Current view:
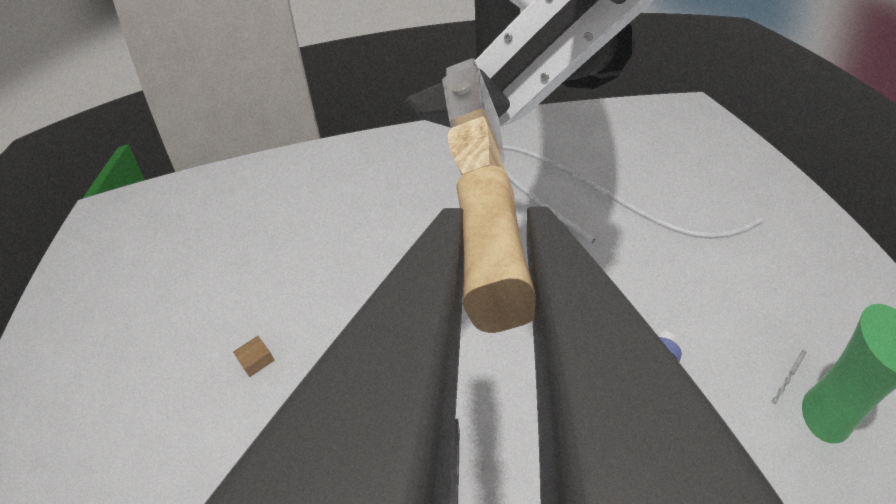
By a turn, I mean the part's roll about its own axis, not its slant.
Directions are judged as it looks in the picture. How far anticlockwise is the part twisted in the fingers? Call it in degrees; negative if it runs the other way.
18

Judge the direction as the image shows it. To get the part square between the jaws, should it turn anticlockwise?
no

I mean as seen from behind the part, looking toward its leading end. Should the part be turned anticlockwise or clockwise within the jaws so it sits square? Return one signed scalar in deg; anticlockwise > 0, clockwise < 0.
-18

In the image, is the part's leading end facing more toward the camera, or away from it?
away
